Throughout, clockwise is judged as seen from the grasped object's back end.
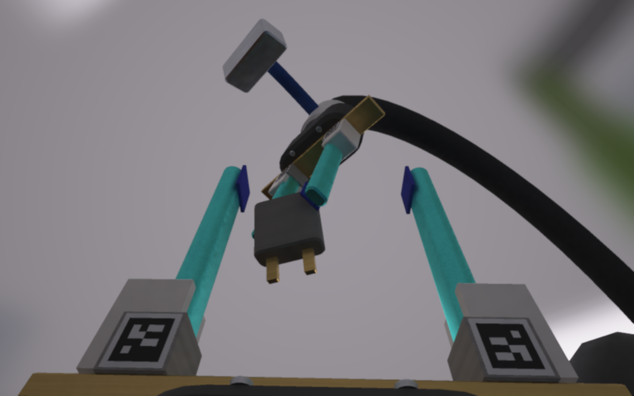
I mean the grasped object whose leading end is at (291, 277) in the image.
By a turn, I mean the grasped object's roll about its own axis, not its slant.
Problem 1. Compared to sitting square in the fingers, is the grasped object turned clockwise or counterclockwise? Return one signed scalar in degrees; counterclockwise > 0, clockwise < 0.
31.2

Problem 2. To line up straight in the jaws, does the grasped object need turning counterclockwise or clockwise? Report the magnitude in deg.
Clockwise, 31.2 degrees

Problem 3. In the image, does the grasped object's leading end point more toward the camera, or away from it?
Toward
